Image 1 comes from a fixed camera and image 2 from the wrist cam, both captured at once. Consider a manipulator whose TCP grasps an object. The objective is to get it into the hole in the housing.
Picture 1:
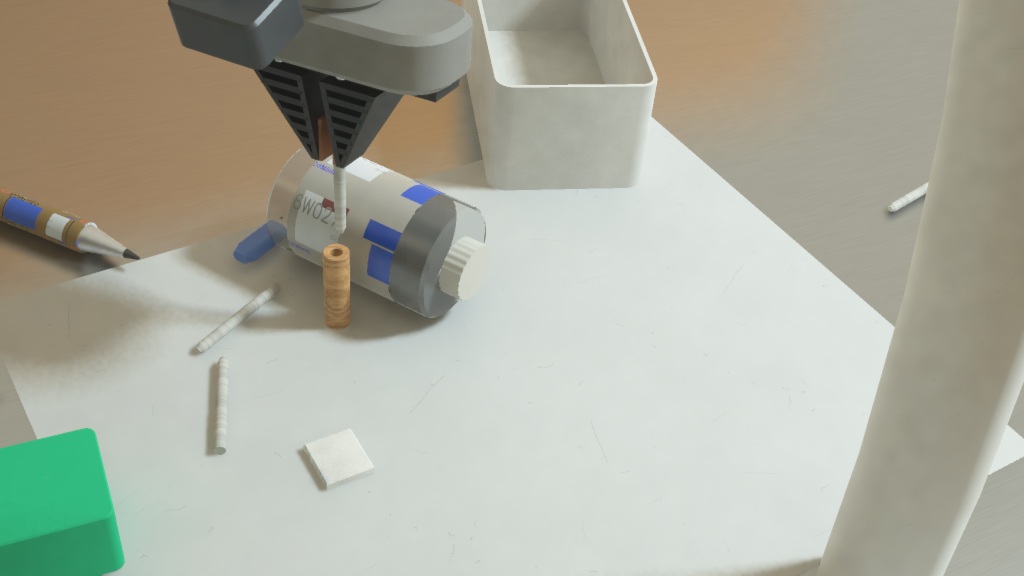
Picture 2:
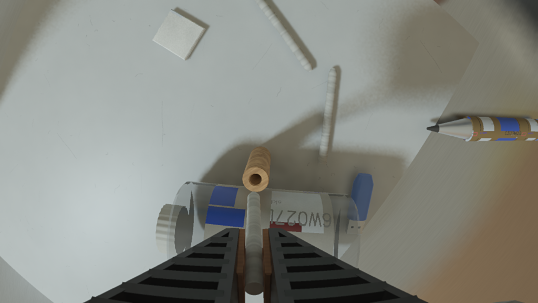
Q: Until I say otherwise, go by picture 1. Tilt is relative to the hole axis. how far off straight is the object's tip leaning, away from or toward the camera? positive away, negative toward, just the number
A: -8°

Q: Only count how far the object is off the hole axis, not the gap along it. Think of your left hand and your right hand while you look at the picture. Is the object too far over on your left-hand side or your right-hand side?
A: It's too far over on the right-hand side.

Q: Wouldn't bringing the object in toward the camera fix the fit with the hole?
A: Yes

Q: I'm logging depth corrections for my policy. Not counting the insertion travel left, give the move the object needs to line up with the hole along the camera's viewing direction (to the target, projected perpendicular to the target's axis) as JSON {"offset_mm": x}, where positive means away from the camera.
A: {"offset_mm": -3.2}
